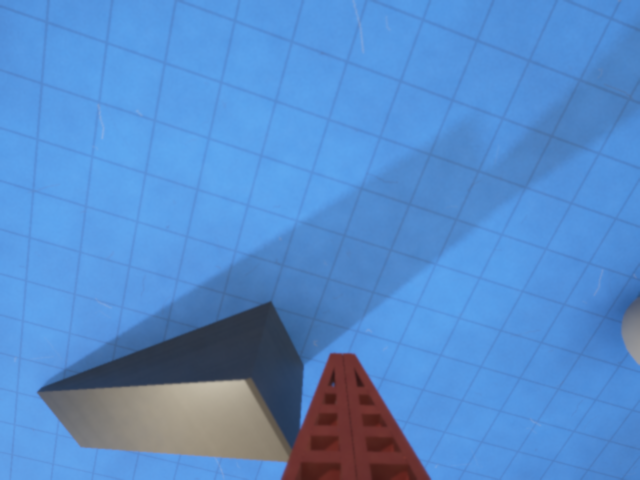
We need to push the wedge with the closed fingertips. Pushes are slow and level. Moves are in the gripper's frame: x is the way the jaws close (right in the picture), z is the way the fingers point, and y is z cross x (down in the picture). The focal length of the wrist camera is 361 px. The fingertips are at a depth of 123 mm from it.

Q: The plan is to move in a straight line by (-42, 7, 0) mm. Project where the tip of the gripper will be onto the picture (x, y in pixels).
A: (219, 372)

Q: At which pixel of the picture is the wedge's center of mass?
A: (192, 390)

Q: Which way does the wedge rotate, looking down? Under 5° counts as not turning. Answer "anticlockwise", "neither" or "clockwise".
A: anticlockwise
